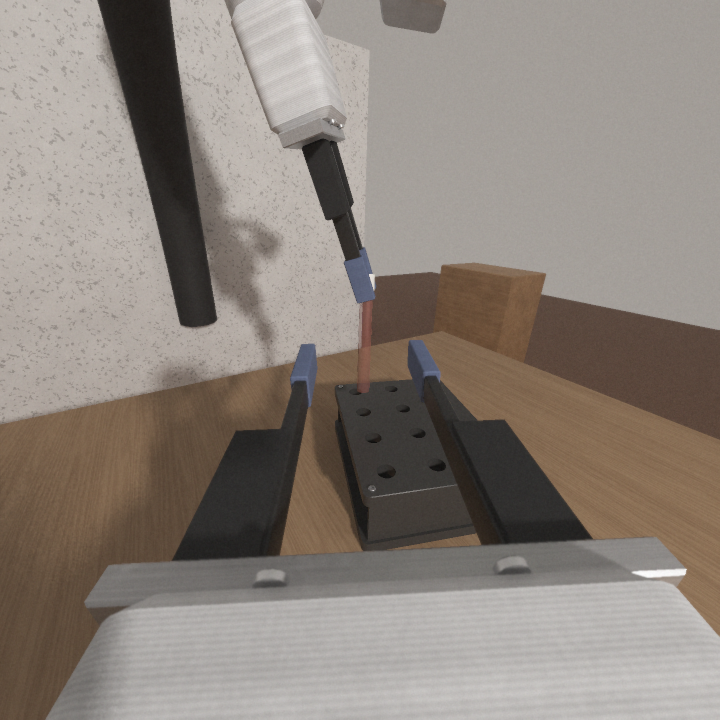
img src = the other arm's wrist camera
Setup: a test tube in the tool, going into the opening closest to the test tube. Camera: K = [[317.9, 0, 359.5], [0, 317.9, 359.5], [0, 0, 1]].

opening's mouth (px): (363, 412)
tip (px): (363, 391)
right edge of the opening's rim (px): (370, 412)
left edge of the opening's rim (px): (356, 411)
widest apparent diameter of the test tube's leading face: 11 px
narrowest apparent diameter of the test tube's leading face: 4 px
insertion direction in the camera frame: [-0.02, 0.91, 0.41]
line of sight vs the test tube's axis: 71°
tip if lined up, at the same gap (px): (364, 389)
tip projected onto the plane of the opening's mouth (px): (362, 413)

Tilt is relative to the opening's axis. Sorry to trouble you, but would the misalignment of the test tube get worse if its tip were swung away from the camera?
No

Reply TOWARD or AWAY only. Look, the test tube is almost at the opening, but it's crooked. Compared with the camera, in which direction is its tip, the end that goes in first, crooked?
TOWARD
